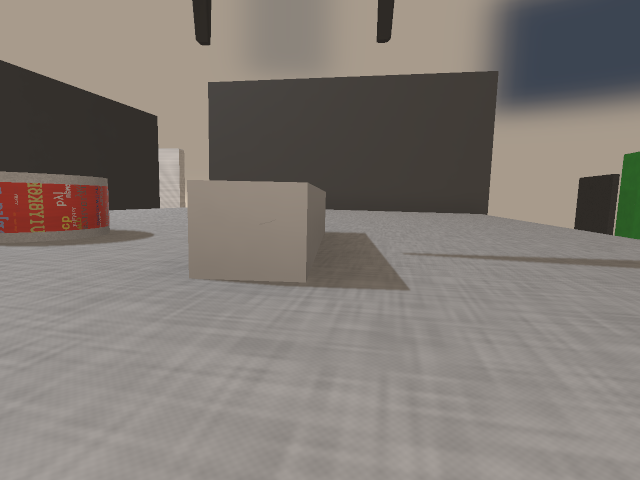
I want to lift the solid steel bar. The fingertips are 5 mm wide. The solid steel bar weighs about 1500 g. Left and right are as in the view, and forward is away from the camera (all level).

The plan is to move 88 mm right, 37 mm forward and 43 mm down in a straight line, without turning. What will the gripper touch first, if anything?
Nothing
